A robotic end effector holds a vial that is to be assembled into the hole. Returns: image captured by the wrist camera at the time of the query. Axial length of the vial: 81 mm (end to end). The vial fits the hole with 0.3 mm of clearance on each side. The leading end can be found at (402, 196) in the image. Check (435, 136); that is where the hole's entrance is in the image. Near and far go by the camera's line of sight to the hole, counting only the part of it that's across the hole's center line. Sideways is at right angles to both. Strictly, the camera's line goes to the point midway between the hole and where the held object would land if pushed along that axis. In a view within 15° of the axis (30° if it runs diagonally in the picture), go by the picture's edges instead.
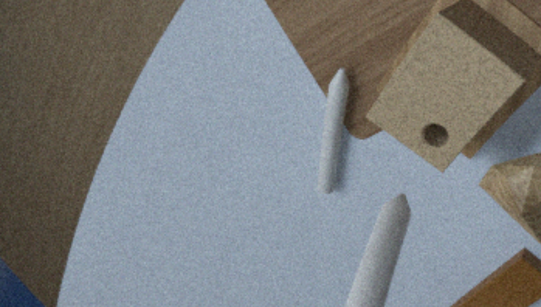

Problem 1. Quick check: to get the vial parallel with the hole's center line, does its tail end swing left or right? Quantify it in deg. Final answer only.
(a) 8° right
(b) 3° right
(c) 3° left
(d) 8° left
d
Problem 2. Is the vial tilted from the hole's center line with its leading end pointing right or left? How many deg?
Left, 8°
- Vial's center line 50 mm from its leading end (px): (366, 301)
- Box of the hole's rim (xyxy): [422, 124, 447, 148]
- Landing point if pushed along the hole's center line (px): (440, 141)
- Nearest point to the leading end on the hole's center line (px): (395, 190)
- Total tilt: 9°
